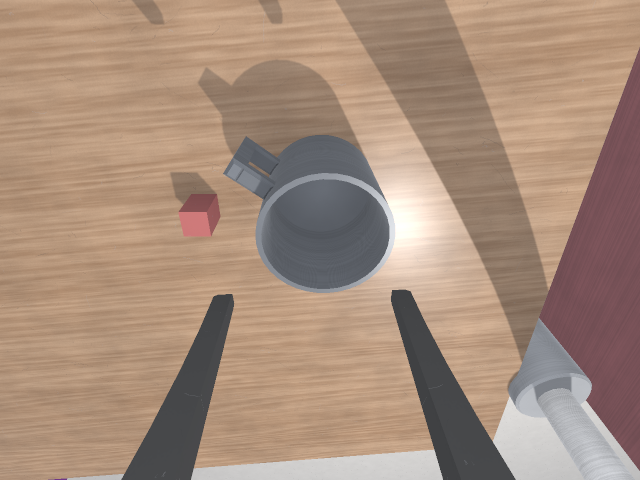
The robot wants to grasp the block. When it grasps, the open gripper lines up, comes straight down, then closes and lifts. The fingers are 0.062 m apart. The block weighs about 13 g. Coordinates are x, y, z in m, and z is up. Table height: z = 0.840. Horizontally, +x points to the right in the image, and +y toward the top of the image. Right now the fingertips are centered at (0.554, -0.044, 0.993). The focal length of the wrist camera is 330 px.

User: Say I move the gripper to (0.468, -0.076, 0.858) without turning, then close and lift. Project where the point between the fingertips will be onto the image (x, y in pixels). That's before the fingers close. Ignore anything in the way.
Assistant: (201, 214)

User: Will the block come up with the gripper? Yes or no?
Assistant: Yes

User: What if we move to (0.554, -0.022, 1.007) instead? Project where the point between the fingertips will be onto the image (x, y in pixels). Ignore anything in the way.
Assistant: (312, 275)

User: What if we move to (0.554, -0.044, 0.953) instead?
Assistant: (311, 242)
